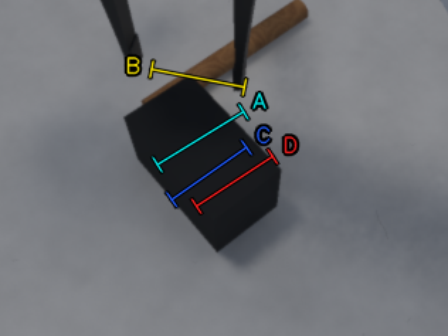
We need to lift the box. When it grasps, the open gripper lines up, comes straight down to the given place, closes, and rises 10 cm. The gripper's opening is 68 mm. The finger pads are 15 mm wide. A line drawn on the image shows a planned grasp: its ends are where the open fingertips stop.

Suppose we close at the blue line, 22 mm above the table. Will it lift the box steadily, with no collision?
Yes.
